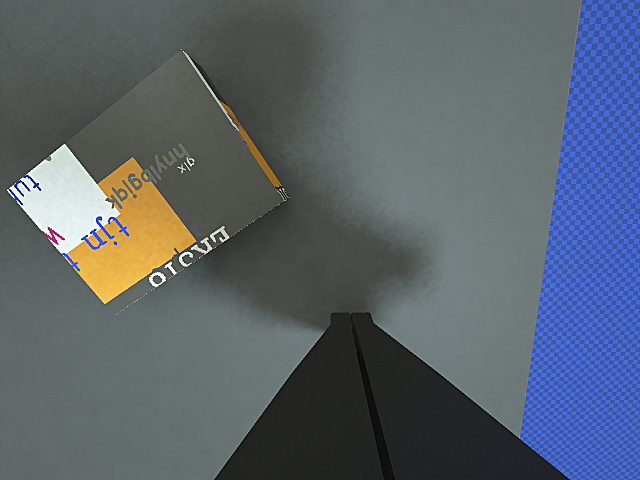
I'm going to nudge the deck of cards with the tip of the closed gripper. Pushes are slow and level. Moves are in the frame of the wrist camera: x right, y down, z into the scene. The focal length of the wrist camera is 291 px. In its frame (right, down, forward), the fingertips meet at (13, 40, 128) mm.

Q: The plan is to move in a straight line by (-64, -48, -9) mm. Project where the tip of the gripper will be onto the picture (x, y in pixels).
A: (195, 221)

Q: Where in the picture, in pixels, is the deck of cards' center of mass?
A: (157, 194)

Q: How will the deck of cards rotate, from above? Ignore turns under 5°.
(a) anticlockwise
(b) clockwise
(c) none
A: c

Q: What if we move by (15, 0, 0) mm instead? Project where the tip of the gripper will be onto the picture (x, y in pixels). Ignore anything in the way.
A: (384, 332)
